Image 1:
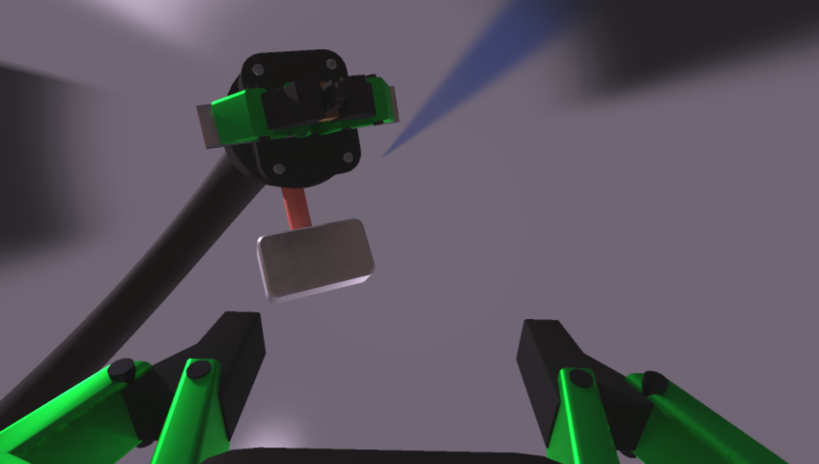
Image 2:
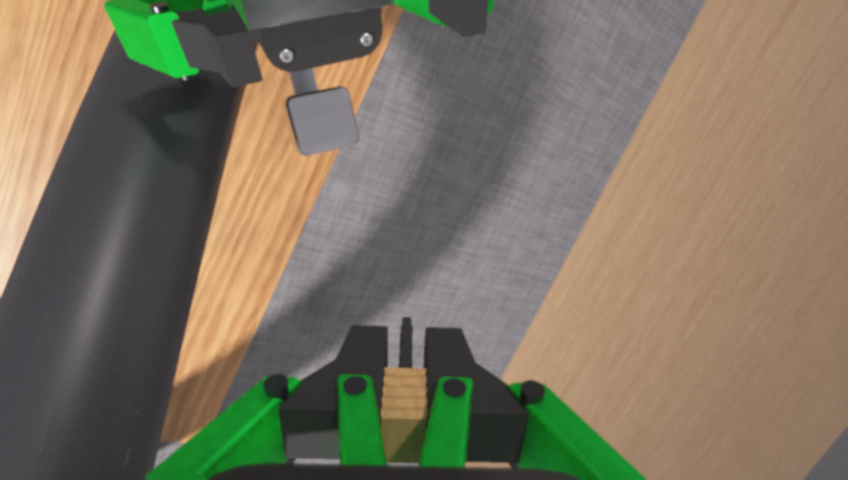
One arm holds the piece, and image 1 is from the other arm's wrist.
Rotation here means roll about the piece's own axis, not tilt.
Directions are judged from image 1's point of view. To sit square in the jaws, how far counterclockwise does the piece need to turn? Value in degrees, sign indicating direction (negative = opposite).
0

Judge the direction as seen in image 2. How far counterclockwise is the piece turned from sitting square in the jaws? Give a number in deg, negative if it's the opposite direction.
0
